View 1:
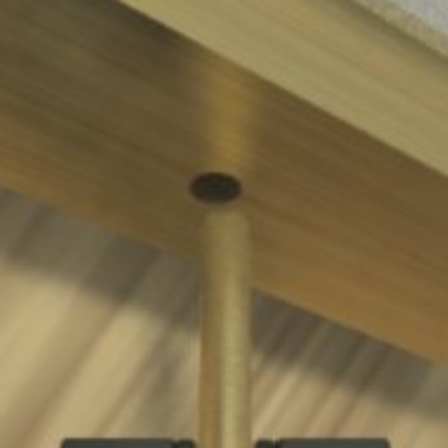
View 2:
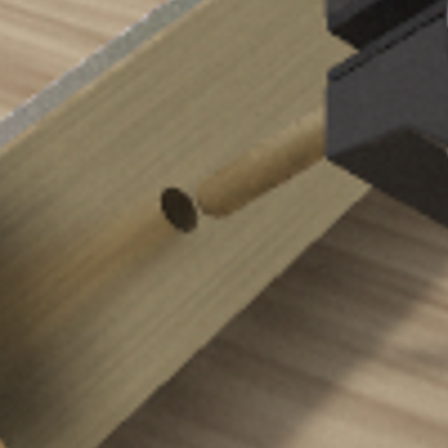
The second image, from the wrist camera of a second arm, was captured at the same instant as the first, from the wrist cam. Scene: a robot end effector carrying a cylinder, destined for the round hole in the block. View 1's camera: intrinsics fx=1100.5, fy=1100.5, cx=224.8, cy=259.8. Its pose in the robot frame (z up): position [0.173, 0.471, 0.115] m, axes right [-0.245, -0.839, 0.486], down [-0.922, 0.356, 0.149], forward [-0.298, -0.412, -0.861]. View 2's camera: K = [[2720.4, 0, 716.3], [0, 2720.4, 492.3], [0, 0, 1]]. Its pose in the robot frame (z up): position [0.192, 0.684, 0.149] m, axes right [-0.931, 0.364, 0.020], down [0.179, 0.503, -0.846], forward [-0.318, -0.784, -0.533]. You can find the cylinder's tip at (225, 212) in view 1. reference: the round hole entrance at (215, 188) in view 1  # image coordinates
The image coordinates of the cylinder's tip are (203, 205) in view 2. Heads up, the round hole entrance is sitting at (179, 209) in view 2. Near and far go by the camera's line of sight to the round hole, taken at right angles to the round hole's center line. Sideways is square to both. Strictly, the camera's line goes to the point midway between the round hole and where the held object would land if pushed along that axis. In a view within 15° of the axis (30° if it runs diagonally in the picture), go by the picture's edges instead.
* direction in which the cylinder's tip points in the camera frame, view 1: [0.00, -0.84, 0.55]
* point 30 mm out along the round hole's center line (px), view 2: (381, 86)
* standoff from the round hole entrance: 1 mm
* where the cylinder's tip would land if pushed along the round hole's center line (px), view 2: (195, 209)
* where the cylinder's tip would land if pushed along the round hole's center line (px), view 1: (225, 202)
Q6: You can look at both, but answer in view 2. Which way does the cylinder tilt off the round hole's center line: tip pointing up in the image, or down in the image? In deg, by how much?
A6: 0 deg
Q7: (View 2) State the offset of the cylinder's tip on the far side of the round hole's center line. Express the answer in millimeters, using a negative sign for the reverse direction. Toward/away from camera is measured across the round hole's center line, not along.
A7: 2
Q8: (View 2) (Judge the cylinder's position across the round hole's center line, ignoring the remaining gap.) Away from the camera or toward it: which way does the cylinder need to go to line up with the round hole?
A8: toward
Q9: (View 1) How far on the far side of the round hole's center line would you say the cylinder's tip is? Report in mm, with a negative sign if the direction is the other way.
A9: 2
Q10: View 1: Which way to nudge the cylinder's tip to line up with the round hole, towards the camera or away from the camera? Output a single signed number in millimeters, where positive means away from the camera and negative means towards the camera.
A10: -2
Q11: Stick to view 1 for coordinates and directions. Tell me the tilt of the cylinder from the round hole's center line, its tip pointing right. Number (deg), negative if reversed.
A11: 0
